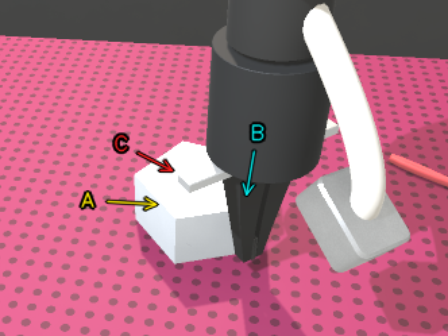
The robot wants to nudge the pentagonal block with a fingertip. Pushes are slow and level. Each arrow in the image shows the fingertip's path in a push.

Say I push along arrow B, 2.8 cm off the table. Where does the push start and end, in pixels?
From [254, 151] to [246, 194]

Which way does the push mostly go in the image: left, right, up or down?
down

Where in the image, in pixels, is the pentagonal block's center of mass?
[198, 200]

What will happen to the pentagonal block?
It slides, and turns clockwise by about 35° (seen from above).
